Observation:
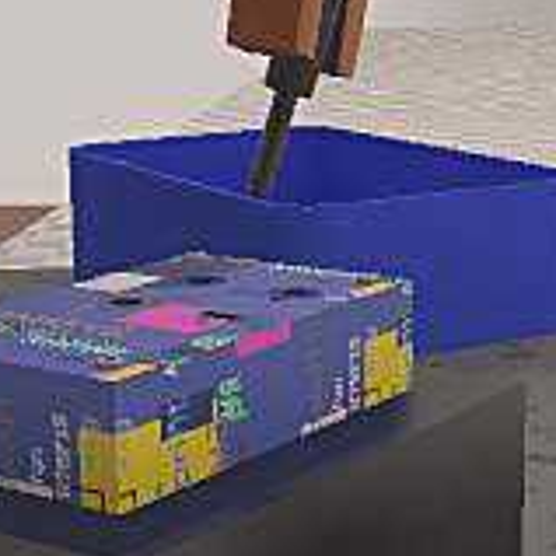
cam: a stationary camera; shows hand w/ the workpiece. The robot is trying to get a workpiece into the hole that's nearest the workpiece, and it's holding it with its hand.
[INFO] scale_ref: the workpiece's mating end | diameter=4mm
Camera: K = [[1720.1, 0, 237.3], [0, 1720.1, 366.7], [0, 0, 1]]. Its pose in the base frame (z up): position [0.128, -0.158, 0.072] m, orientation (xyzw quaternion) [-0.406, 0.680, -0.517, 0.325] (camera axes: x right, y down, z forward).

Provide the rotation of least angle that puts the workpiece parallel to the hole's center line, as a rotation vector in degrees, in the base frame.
[-13, 12, 0]
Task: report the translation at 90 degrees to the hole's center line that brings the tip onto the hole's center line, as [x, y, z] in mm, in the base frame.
[-4.8, -4.0, 0.0]
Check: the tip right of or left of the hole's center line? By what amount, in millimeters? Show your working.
Tip at x=257, y=194, hole at x=294, y=293
Gap along the axis ≈ 16.4 mm
Pushed straight in, it lands at x=259, y=291
Its miss has a component of 34.7 px left
Scale that way ≈ 5.95 px/mm
Offset = 34.7 / 5.95 = 5.8 mm
Answer: 5.8 mm left
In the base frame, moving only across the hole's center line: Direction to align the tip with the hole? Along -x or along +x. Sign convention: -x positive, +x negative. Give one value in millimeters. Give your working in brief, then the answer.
Move right ≈ 5.8 mm, along [-0.48, -0.88, 0.00]
Move farther from the camera ≈ -2.3 mm, along [0.88, -0.48, 0.00]
x: 5.8 × -0.48 + -2.3 × 0.88 = -4.8 mm
Answer: 4.8
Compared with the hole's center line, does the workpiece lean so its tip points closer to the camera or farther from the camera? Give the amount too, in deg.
Hard to tell from this view: probably between 9 degrees closer and 22 degrees farther. I'd look again from closer, or from another side.
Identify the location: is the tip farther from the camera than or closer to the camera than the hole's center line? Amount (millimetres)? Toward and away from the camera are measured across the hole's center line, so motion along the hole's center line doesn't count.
Hard to tell from this view: somewhere between 5.0 mm closer and 7.0 mm farther. I'd look again from closer, or from another side.
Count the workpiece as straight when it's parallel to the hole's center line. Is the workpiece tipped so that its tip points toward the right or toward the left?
Its tip points toward the left.
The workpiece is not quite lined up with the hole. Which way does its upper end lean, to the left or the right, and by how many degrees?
To the right, 17°
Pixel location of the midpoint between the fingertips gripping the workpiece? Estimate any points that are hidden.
x=292, y=62
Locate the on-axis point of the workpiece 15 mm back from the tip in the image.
x=282, y=108
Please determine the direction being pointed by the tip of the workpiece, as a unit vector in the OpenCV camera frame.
[-0.27, 0.91, 0.32]
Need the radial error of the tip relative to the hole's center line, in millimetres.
6.3
